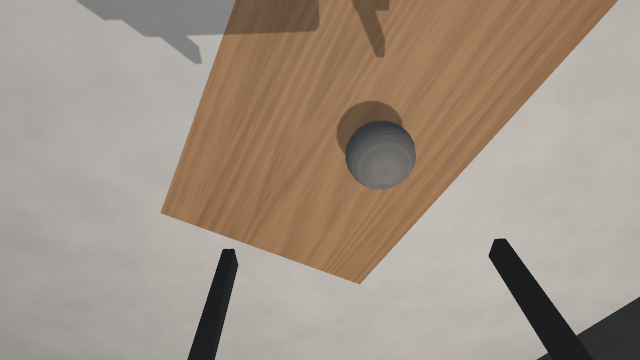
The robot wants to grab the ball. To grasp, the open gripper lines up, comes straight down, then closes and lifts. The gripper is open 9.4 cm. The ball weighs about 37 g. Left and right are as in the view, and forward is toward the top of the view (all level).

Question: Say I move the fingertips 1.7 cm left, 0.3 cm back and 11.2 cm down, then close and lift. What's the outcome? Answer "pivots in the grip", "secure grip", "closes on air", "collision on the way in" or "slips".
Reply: collision on the way in
